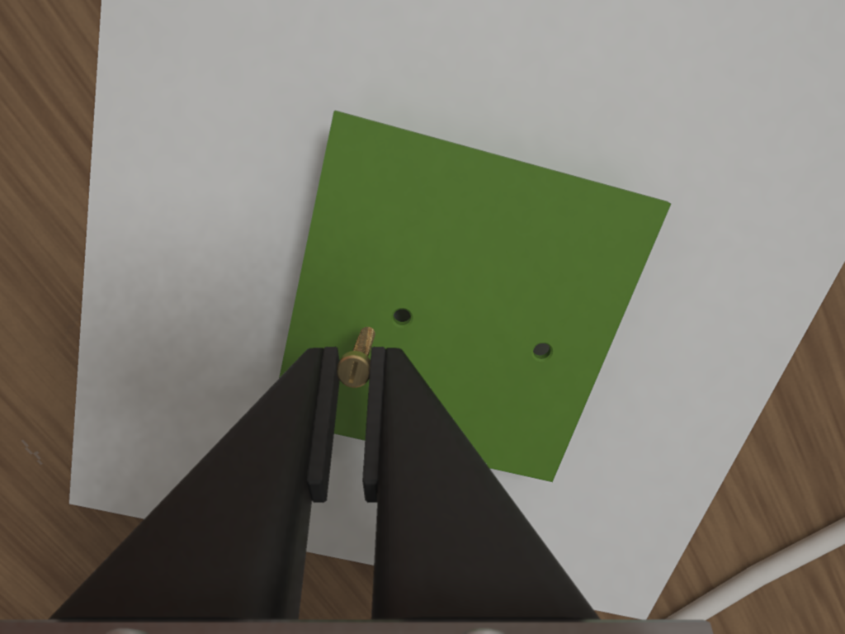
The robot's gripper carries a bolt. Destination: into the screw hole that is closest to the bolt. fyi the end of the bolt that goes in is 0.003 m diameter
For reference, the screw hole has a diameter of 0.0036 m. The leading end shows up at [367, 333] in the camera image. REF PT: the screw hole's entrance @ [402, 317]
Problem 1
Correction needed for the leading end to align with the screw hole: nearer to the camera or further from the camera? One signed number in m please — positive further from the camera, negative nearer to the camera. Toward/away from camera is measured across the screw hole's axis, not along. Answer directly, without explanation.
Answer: -0.0011

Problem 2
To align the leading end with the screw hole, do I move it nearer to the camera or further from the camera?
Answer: Nearer
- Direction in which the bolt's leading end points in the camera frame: [0.04, -0.29, 0.96]

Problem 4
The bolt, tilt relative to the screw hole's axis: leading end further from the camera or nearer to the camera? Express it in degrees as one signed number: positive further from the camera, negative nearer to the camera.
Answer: 6

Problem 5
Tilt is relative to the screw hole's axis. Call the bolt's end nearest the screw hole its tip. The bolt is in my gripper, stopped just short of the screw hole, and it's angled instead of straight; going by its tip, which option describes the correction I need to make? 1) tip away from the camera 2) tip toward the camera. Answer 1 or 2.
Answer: 2

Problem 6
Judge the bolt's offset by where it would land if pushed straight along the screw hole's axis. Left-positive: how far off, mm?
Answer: 6.4 mm

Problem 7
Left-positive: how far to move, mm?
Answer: -6.4 mm
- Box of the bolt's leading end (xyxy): [360, 326, 375, 340]
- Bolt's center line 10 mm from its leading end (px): [361, 351]

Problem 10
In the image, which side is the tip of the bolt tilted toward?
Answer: Right

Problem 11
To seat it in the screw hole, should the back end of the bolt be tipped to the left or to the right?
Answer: right
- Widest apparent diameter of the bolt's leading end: 15 px
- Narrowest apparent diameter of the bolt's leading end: 14 px
